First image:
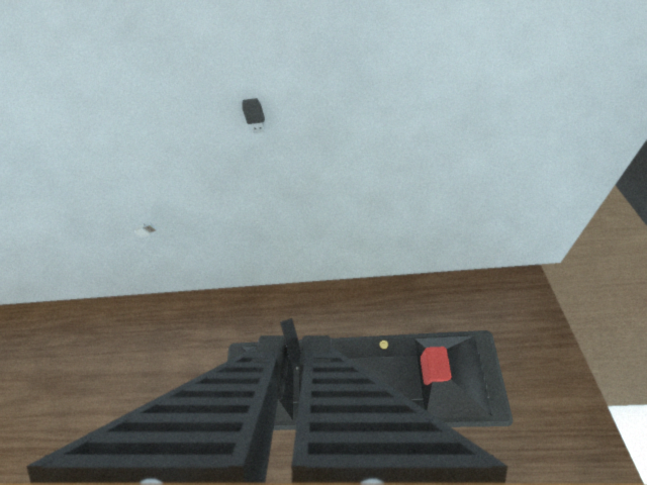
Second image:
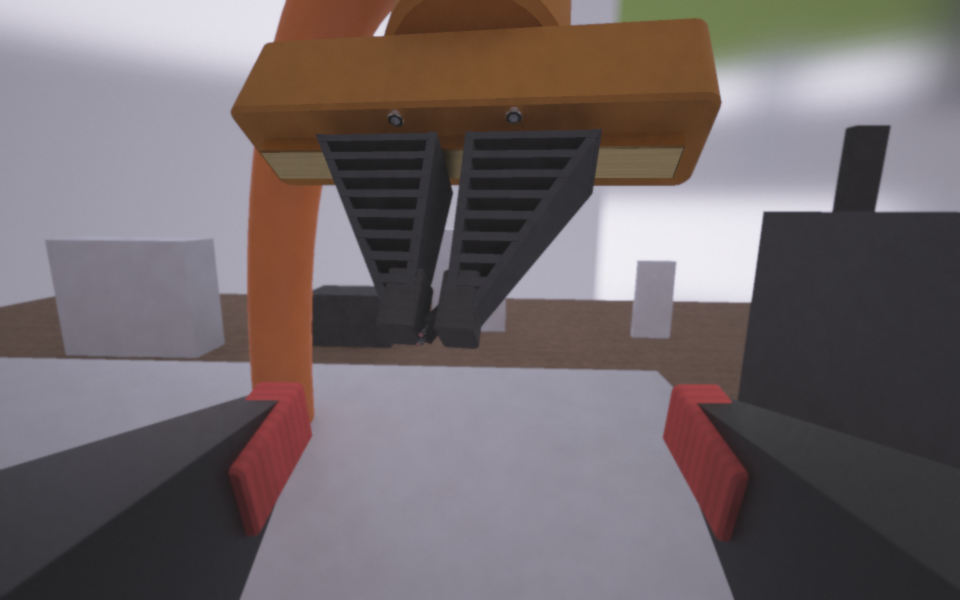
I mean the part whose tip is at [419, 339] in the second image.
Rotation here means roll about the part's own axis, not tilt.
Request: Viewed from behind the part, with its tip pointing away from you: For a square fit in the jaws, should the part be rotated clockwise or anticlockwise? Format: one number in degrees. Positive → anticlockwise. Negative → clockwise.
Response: -18

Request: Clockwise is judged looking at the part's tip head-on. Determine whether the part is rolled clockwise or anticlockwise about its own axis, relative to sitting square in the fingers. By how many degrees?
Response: Clockwise, 18°

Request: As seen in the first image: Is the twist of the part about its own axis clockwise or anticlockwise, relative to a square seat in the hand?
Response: Anticlockwise

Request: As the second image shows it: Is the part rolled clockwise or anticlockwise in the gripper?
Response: Clockwise
